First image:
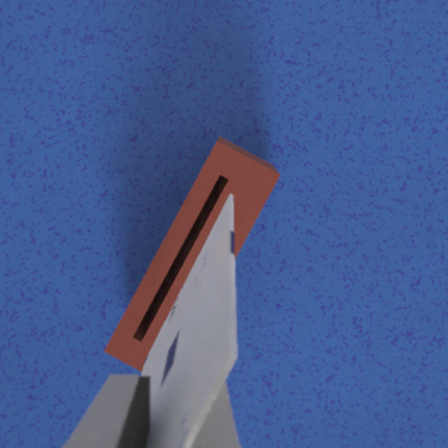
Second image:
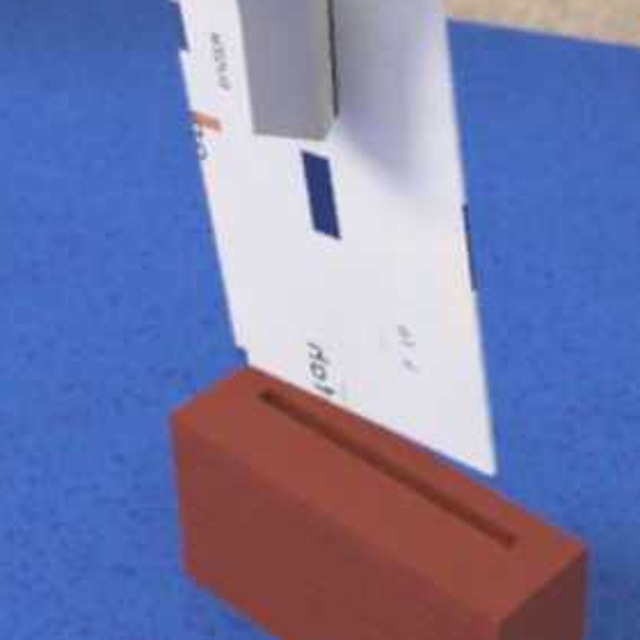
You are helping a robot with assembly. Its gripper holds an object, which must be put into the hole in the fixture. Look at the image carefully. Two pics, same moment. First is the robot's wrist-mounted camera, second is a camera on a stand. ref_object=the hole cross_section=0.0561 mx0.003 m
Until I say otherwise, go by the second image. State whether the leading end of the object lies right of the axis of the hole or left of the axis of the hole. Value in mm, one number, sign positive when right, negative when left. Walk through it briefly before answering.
Leading end at (361, 413), hole at (382, 463)
Gap along the axis ≈ 12.9 mm
Pushed straight in, it lands at (363, 475)
Its miss has a component of 19.3 px left
Scale that way ≈ 6.13 px/mm
Offset = 19.3 / 6.13 = 3.1 mm
=> -3.1
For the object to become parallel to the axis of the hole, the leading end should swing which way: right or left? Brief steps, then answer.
Leading end at (361, 413)
50 mm back along its center line: (319, 144)
If it were straight, that would be at (352, 146)
The difference has a component of 33.0 px left
At about 6.87 px/mm, that's 33.0 / 6.87 = 4.8 mm
Its back end leans asin(4.8 / 50) = 6° that way, so its leading end points right
=> left
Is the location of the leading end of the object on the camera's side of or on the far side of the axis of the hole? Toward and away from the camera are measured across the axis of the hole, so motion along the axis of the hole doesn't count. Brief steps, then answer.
The second image: leading end at (361, 413), hole at (382, 463)
The first image: leading end at (188, 278), hole at (180, 258)
Let g be the gap along the axis, d the offset away from the second image's camera, and s the offset to the right in the second image
s ≈ -3.1 mm
In the second image it looks 8.0 mm out along the axis: 0.75 g + 0.66 d = 8.0
In the first image it looks 4.0 mm across the axis (right is positive): -0.82 d - 0.58 s = 4.0
Solving: g = 13.0 mm, d = -2.7 mm
=> camera's side
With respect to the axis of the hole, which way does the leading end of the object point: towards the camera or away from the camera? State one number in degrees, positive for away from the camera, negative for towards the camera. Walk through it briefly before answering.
If it were straight, the object would be seen about 50° from end-on
It's seen about 52° from end-on
Its back end leans 52 - 50 = 2° away from the camera, so its leading end points towards the camera
=> -2
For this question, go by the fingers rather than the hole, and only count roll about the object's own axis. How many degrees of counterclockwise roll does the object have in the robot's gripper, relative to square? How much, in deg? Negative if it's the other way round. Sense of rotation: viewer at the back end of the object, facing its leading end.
-27
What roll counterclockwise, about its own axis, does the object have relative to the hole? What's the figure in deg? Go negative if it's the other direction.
2
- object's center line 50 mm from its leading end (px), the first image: (169, 378)
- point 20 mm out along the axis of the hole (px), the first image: (173, 277)
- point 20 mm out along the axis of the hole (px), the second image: (379, 367)
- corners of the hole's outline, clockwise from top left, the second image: (256, 396), (268, 388), (521, 538), (509, 548)
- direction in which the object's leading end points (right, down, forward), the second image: [0.13, 0.85, 0.51]
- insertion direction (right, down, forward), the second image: [0.03, 0.85, 0.53]
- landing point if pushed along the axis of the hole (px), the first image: (191, 266)
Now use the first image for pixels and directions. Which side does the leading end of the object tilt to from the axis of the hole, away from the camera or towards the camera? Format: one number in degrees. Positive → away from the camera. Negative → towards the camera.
-5
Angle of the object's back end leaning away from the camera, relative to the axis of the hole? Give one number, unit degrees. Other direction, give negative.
5
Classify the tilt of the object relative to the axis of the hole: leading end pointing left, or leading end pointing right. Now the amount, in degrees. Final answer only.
left, 2°
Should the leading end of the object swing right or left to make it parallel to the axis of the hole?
right
